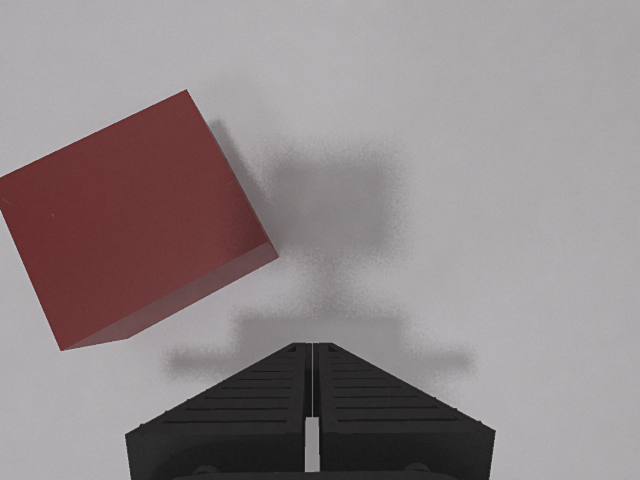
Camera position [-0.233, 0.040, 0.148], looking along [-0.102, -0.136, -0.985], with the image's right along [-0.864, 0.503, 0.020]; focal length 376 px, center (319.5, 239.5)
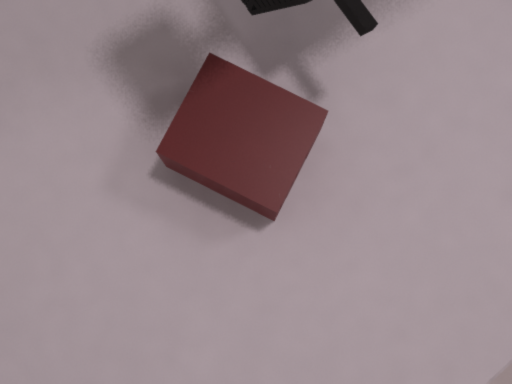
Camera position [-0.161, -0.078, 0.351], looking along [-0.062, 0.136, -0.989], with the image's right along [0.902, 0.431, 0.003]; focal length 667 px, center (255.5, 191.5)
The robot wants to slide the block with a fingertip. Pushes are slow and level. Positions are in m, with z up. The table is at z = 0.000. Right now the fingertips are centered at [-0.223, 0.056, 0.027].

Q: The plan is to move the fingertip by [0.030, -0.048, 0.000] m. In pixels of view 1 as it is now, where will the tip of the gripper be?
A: [156, 280]

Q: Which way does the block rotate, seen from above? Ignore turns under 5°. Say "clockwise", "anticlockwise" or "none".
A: clockwise
